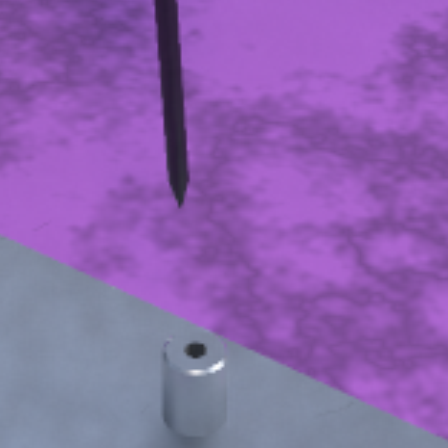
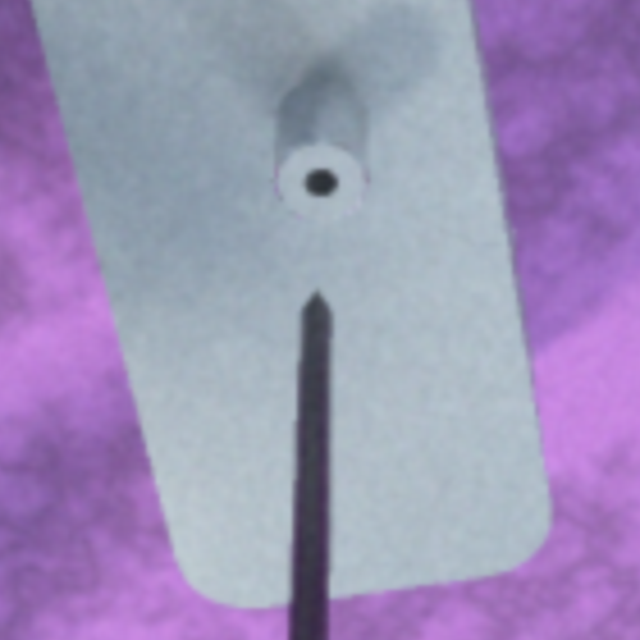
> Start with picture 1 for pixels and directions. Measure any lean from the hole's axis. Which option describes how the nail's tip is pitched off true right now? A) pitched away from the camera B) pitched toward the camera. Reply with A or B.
B

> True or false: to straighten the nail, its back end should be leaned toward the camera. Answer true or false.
true

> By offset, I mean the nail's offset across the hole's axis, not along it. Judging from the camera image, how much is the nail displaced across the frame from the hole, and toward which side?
2 mm toward the left

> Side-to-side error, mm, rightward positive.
-2 mm

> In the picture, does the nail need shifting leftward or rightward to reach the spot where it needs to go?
It needs shifting rightward.

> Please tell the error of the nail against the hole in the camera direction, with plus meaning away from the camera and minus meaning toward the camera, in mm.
+2 mm

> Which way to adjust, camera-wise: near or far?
Near.

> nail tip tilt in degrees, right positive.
3.6

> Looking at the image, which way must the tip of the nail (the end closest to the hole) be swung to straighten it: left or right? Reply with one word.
left

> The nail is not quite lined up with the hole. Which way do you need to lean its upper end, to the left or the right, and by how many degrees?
To the right, 3.6°
